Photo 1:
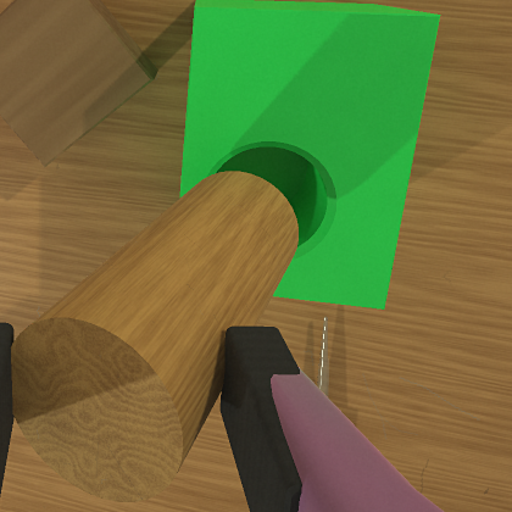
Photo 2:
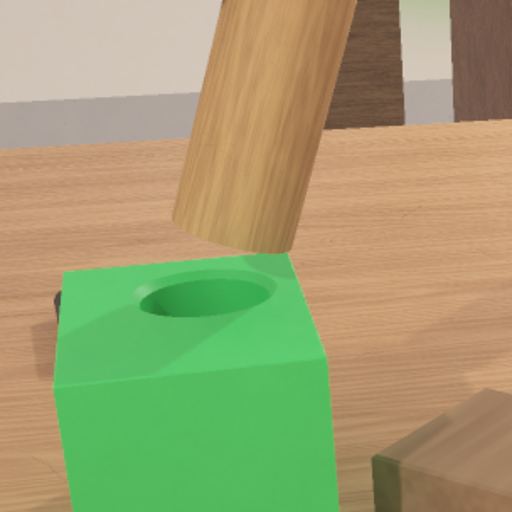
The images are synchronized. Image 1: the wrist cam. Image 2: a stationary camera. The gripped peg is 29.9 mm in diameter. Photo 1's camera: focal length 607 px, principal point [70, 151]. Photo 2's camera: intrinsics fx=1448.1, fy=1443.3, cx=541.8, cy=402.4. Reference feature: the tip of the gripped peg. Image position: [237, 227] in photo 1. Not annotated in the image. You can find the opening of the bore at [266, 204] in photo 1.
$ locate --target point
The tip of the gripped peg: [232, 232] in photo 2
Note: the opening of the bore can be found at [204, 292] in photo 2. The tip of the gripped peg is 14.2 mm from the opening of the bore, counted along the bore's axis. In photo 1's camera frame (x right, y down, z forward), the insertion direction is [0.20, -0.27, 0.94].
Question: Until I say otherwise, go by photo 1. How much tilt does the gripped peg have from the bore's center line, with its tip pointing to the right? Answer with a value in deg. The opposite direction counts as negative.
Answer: 18.2
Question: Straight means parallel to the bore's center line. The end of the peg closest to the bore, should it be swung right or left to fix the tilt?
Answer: It should be swung left.
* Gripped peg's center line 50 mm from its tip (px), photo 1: [162, 319]
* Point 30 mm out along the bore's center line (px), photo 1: [280, 251]
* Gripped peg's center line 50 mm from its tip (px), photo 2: [282, 33]
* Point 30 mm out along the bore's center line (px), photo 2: [191, 174]
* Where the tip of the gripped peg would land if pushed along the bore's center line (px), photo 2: [238, 286]
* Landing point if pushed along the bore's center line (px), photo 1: [234, 207]
